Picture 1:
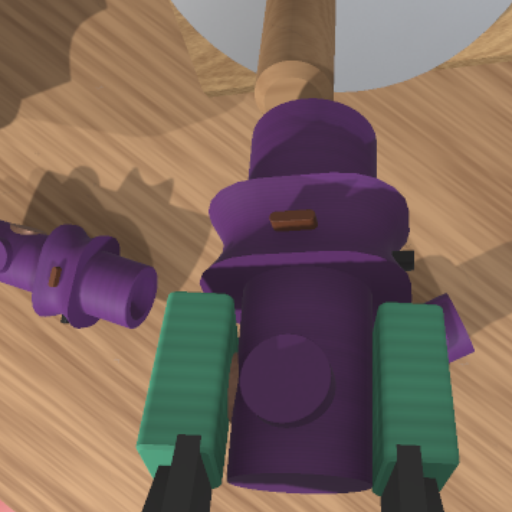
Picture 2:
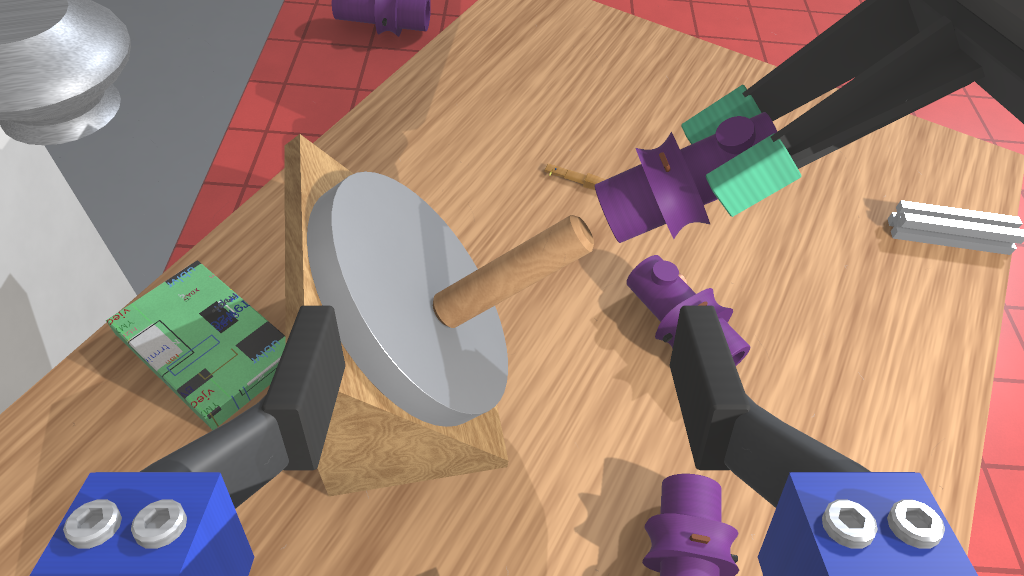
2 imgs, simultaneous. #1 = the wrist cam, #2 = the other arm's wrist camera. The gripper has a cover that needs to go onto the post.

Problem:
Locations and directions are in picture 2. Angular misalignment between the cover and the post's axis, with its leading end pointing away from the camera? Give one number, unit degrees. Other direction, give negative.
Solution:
-6
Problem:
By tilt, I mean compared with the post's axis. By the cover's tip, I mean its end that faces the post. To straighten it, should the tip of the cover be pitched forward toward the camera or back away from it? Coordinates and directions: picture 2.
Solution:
The tip should be pitched back away from the camera.
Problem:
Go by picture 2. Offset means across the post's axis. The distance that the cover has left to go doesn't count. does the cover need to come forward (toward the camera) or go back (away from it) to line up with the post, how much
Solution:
forward, 4.5 mm
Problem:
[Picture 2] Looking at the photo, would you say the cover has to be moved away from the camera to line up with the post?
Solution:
No
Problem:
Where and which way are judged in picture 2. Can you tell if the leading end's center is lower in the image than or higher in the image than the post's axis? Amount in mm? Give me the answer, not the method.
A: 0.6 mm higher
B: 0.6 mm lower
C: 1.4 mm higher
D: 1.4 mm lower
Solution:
C
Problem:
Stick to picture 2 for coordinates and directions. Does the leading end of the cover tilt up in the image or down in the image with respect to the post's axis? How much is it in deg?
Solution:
Up, 7°
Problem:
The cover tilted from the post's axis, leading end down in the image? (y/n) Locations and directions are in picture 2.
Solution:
No
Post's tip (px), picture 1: (293, 103)
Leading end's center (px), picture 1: (314, 143)
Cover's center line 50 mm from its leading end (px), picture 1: (302, 408)
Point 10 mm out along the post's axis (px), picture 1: (290, 140)
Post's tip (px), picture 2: (586, 230)
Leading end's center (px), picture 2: (607, 214)
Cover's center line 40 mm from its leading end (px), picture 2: (714, 167)
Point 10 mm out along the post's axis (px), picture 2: (610, 216)
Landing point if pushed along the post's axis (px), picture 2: (586, 225)
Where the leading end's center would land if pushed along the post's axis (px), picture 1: (315, 112)
